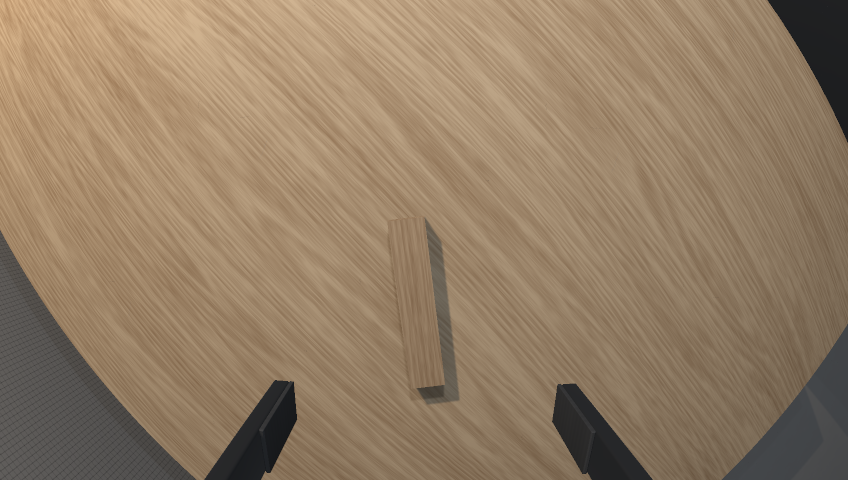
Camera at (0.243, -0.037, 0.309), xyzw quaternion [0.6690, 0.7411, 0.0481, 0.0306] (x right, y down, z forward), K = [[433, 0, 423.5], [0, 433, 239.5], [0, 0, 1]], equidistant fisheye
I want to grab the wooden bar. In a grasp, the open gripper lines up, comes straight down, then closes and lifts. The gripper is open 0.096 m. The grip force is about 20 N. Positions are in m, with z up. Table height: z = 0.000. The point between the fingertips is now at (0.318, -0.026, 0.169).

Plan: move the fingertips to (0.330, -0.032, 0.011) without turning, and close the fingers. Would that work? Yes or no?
Yes

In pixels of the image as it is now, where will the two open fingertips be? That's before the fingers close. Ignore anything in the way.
(343, 312) and (476, 315)
